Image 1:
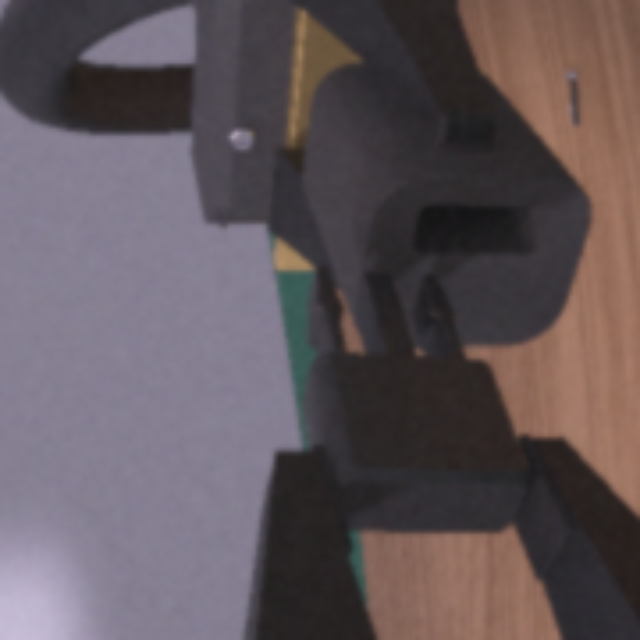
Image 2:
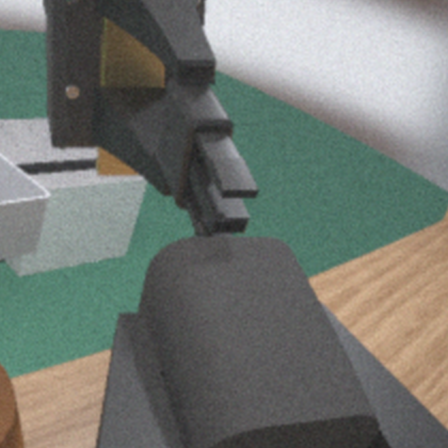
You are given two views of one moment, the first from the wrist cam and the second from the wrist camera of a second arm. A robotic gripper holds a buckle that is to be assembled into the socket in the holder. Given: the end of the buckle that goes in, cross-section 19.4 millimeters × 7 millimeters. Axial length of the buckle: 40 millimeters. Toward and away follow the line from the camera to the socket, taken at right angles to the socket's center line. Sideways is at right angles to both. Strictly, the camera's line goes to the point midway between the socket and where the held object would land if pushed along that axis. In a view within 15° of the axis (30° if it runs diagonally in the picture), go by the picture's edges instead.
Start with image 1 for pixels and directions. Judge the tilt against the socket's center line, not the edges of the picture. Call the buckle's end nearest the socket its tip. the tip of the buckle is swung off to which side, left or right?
right

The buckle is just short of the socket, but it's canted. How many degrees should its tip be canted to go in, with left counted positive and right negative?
+3°

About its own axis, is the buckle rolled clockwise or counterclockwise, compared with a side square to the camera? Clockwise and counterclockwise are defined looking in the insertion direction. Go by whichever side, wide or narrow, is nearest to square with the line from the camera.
Clockwise

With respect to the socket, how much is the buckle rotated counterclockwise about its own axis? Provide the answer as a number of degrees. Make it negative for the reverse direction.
-2
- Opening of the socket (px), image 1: (481, 230)
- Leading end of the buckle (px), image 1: (371, 291)
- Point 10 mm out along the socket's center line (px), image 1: (505, 270)
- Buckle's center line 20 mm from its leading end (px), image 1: (398, 387)
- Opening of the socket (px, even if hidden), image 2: (179, 305)
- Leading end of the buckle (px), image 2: (231, 227)
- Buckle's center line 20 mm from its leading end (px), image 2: (203, 166)
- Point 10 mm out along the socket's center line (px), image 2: (169, 272)
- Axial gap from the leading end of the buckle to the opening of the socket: 4 mm
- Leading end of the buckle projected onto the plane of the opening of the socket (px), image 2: (237, 239)
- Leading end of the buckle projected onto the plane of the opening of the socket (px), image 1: (365, 276)

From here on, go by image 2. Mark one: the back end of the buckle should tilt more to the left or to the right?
left

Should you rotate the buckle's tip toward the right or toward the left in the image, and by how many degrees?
Toward the right, 2°
